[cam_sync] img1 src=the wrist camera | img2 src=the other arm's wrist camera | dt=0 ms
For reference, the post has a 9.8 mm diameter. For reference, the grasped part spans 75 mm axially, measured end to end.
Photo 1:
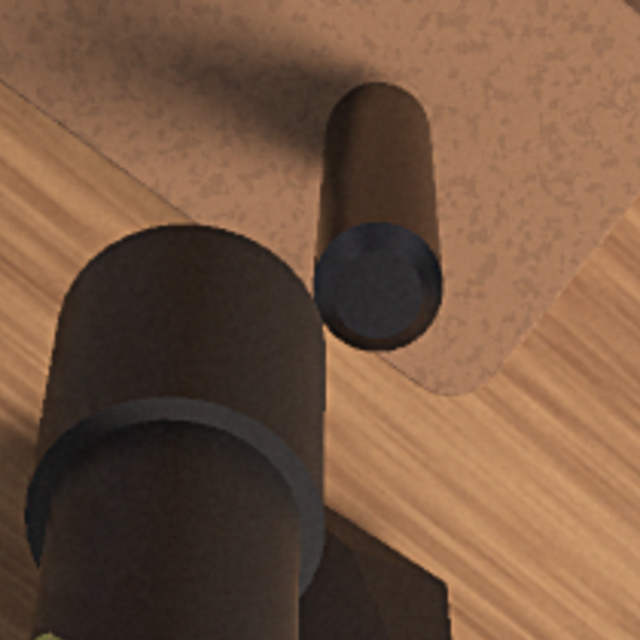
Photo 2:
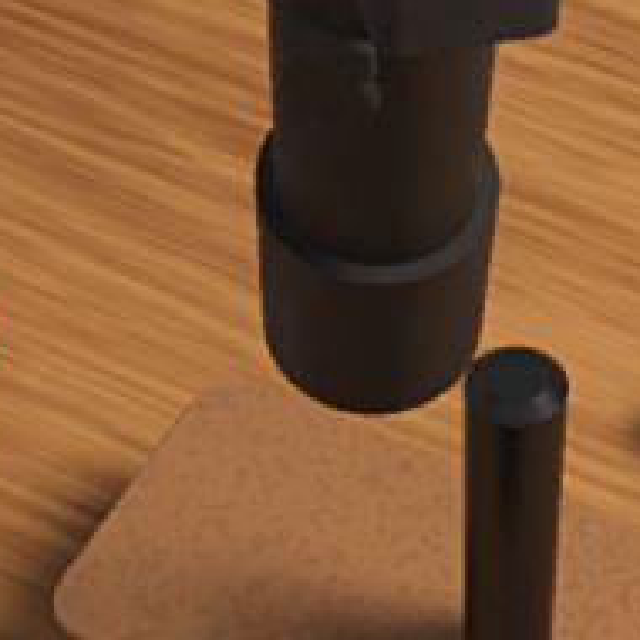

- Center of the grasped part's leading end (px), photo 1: (191, 347)
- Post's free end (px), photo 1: (377, 294)
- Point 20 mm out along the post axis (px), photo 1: (377, 387)
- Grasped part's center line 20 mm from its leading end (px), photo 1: (176, 510)
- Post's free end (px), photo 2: (516, 373)
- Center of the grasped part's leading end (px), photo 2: (373, 321)
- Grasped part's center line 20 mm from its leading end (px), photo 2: (377, 193)
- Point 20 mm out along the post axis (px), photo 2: (522, 222)
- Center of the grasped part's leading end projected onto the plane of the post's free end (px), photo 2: (376, 398)
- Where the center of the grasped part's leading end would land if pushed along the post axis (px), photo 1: (201, 300)
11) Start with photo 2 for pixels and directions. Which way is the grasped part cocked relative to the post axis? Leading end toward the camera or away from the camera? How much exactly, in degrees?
11° away
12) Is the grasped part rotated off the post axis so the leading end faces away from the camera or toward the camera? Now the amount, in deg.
11° away
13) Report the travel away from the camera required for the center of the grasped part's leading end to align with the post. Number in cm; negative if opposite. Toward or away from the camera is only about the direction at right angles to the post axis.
+0.28
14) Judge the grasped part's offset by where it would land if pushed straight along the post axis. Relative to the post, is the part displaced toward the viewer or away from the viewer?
Toward the viewer
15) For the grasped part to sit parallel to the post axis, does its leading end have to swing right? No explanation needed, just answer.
Yes
